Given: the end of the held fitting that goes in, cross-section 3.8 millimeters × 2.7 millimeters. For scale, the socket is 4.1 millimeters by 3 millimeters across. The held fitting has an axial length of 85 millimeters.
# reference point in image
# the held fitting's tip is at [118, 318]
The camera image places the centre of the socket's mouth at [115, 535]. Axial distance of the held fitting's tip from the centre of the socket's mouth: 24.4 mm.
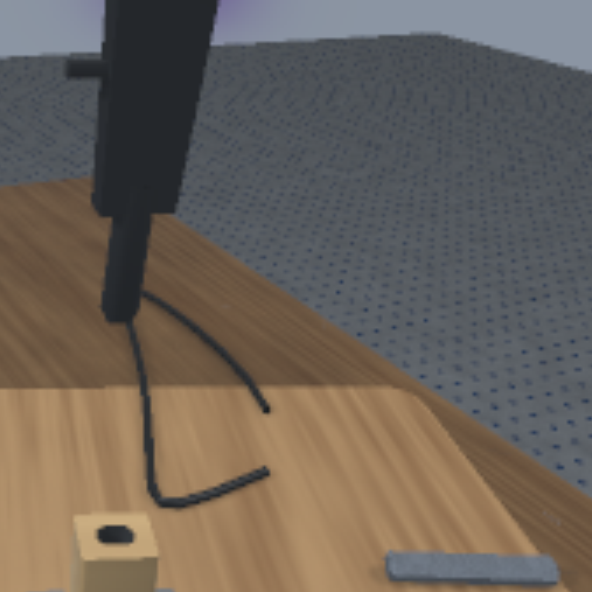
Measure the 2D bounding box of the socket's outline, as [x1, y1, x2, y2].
[95, 525, 135, 545]
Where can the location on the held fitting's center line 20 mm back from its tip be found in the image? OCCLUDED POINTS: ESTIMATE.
[143, 133]
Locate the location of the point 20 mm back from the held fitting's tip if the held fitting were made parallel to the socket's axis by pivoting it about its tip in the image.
[131, 124]
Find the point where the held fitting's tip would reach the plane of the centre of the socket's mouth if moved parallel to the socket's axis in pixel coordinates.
[103, 535]
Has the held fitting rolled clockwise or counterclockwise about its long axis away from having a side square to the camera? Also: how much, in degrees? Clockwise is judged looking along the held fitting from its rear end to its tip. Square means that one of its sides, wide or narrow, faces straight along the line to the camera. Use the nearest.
Unclear from this view: somewhere between 1.0° clockwise and 32.0° counterclockwise. A closer look or another angle would help.
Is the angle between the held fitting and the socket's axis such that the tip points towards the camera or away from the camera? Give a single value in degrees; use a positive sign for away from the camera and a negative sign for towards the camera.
5.5
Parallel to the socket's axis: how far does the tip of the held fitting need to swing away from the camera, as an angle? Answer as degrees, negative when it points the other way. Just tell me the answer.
-5.5
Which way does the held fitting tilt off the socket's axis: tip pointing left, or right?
left
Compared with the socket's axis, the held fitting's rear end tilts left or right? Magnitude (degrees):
3.4° right
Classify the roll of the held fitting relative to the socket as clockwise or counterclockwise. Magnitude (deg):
Hard to tell from this view: probably between 4.0° clockwise and 29.0° counterclockwise. I'd look again from closer, or from another side.
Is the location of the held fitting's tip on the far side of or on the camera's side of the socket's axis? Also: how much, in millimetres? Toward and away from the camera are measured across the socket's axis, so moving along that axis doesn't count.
0.3 mm to the camera's side
